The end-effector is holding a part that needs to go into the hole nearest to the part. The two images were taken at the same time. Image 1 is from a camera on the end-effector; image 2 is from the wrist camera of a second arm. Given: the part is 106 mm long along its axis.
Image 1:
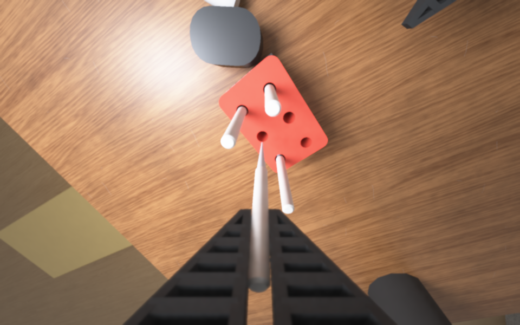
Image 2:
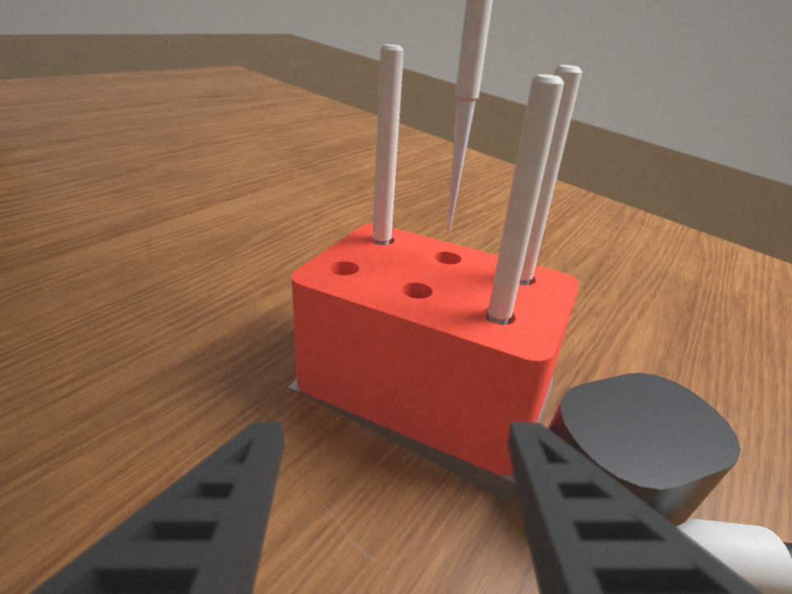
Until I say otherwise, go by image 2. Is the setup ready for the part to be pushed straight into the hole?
Yes. It's lined up and straight, so slide it straight in.
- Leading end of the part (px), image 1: (262, 142)
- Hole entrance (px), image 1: (262, 136)
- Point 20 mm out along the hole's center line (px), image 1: (262, 146)
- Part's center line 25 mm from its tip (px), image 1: (261, 157)
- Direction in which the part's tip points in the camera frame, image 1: [0.02, -0.48, 0.88]
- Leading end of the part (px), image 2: (448, 231)
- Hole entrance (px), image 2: (447, 257)
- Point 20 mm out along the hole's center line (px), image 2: (455, 203)
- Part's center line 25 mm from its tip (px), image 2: (458, 158)
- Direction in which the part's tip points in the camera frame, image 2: [-0.07, 0.85, 0.52]
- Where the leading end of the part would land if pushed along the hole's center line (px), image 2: (445, 255)
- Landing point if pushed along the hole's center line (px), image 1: (262, 138)
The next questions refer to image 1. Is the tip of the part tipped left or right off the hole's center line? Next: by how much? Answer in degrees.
0 deg
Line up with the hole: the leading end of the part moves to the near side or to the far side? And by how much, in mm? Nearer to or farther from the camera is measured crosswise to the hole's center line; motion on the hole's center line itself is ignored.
1.7 mm to the near side
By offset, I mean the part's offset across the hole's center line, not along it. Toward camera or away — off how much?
1.7 mm away from the camera.
